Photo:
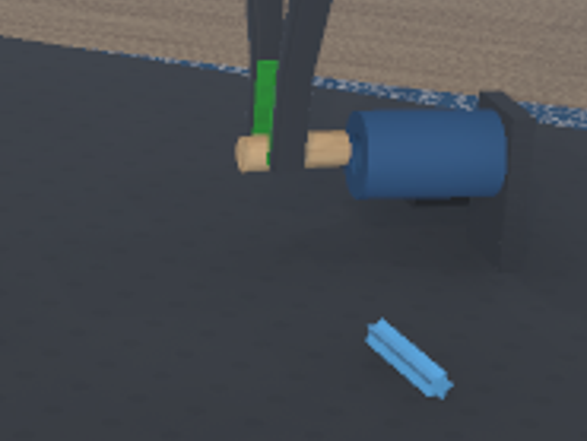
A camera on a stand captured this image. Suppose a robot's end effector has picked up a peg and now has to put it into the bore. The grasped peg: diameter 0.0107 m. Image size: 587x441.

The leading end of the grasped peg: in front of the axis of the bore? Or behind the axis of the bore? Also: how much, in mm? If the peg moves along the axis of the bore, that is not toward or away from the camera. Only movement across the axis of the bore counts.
Unclear from this view: probably between 1.0 mm in front and 13.0 mm behind. A closer look or another angle would help.
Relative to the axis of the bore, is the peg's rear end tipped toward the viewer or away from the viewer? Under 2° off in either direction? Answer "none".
Toward
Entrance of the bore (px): [355, 154]
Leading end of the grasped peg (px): [343, 147]
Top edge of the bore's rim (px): [355, 136]
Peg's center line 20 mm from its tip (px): [282, 151]
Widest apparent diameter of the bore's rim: 37 px
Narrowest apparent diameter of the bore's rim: 10 px
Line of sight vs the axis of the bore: 74°
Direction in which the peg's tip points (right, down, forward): [0.90, -0.01, 0.43]
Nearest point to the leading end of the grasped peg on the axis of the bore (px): [349, 154]
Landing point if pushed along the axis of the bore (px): [349, 147]
